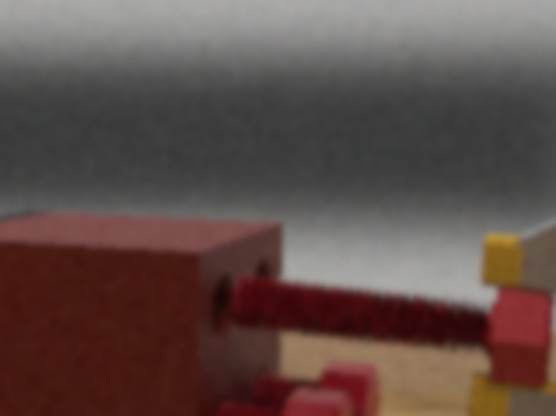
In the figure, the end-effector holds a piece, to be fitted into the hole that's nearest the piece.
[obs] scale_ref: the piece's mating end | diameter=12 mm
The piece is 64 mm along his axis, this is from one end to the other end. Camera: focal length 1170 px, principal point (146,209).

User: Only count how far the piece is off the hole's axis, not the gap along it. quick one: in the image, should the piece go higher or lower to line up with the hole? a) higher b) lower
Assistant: b

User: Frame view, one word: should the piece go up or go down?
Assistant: down

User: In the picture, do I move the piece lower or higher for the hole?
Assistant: Move it lower in the picture.

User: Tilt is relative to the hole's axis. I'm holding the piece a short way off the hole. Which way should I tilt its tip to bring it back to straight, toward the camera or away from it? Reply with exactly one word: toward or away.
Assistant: away

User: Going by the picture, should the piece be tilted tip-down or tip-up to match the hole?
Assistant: tip-down

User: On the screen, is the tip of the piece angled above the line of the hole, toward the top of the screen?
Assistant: Yes
